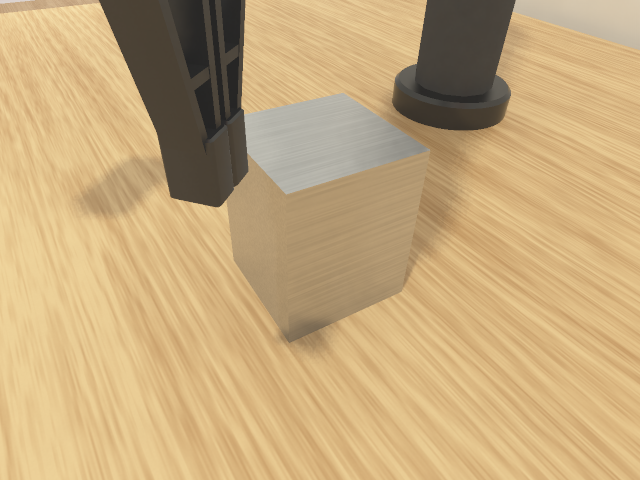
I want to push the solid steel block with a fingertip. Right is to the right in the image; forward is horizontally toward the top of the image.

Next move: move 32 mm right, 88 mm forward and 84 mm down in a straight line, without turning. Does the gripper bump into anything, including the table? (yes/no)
yes
